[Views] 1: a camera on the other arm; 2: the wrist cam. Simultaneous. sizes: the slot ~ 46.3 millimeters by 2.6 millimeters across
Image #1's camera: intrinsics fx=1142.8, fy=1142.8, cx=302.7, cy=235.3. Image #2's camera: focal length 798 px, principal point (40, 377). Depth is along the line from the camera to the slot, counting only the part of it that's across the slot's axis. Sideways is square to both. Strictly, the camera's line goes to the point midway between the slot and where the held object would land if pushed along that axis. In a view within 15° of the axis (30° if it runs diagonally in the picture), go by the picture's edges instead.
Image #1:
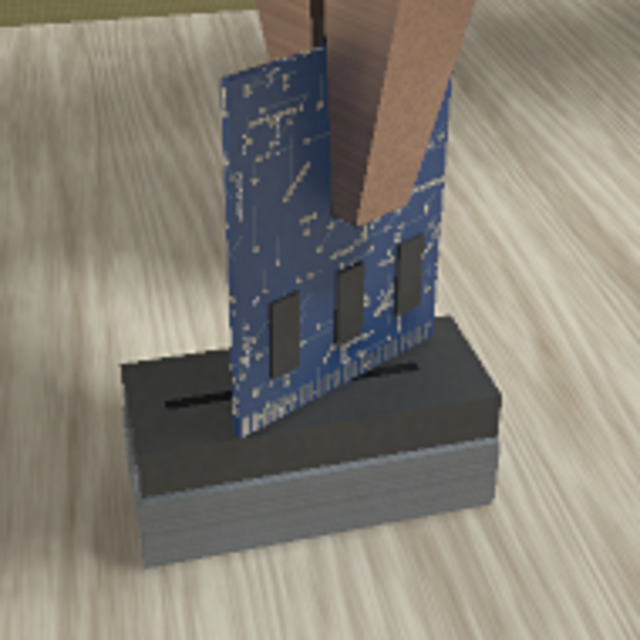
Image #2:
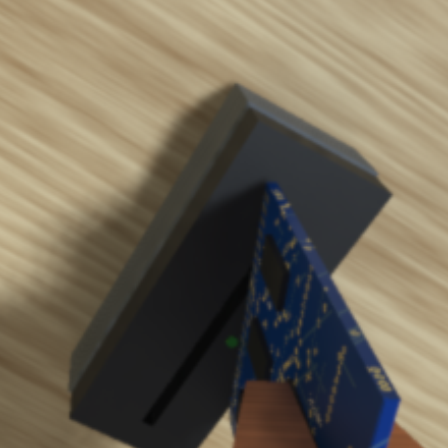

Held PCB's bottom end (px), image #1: (339, 383)
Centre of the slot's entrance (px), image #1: (294, 385)
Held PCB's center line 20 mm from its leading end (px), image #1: (341, 288)
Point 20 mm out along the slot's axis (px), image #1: (294, 291)
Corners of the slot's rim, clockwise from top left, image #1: (164, 401), (415, 361), (420, 370), (166, 410)
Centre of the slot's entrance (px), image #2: (212, 331)
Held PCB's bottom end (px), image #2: (250, 308)
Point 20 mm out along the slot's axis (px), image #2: (226, 391)
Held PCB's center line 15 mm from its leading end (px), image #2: (264, 351)
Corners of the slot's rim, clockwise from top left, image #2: (282, 219), (295, 226), (152, 426), (141, 421)
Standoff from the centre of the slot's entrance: 0.0012 m
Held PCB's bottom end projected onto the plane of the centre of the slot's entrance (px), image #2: (249, 305)
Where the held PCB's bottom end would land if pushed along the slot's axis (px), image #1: (339, 388)
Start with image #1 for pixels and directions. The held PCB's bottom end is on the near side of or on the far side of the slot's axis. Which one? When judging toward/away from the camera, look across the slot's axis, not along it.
Near side
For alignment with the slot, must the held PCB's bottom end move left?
Yes
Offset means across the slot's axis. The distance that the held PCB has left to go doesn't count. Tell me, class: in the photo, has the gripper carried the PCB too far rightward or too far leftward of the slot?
It has carried it too far rightward.
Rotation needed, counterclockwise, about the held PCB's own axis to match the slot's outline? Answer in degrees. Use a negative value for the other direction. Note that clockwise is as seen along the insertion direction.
-26
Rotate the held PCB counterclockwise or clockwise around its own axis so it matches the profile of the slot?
Clockwise
